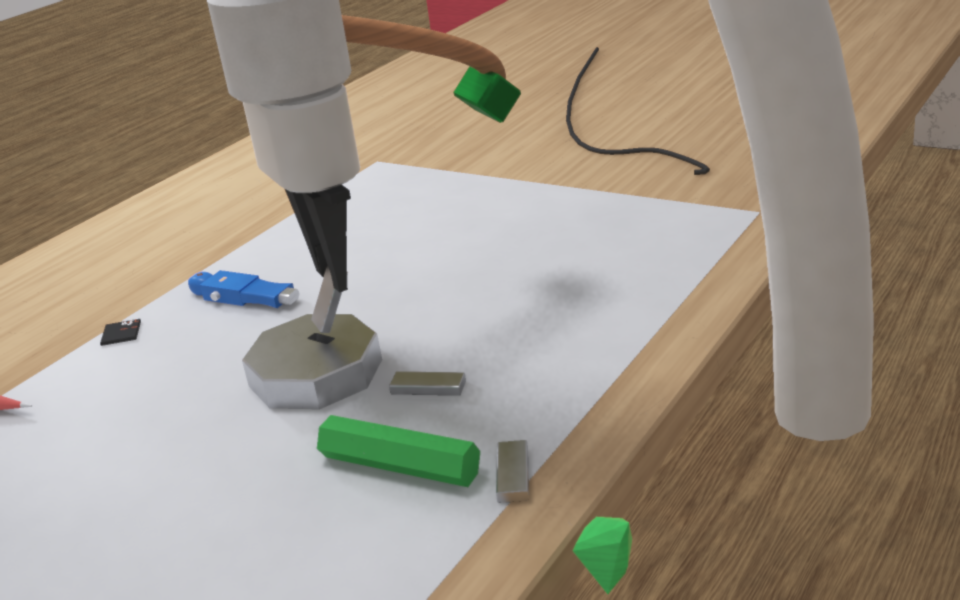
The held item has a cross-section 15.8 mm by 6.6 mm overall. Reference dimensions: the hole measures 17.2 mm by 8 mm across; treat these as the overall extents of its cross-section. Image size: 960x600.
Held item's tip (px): (320, 326)
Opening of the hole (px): (321, 338)
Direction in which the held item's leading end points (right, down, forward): [-0.31, 0.85, 0.41]
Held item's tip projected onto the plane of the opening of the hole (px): (322, 335)
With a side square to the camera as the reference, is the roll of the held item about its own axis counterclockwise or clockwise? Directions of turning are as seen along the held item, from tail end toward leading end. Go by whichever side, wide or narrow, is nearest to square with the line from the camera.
Counterclockwise
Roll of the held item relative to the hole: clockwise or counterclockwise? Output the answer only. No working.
Clockwise
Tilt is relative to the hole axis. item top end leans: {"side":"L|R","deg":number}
{"side":"R","deg":25}
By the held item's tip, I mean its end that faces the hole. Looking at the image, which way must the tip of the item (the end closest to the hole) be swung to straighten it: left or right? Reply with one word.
right
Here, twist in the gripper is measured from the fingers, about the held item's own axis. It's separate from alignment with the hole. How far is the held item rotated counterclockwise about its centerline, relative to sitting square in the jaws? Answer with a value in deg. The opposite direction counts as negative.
4
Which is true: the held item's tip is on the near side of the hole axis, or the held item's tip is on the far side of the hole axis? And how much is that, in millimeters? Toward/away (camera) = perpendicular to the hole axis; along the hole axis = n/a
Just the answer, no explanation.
3 mm to the far side
